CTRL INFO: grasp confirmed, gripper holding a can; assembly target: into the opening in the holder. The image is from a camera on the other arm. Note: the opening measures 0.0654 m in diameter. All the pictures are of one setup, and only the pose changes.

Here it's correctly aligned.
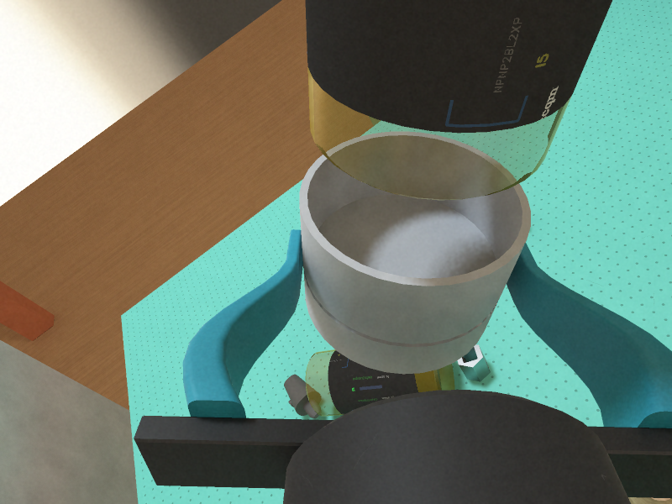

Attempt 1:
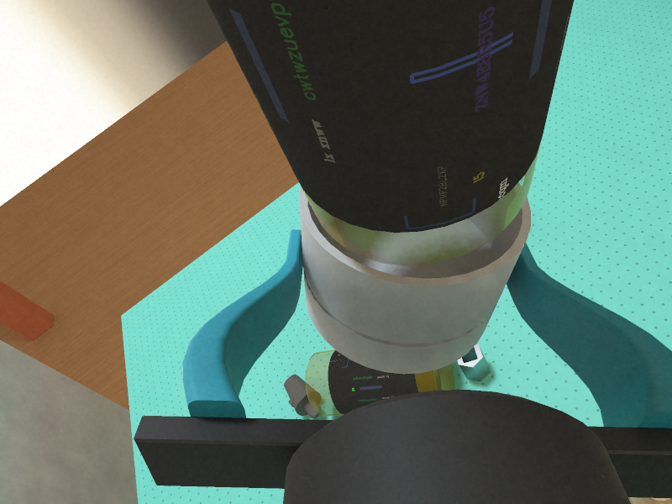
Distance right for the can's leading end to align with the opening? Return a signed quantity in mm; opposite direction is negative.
0.8
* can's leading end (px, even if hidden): (414, 171)
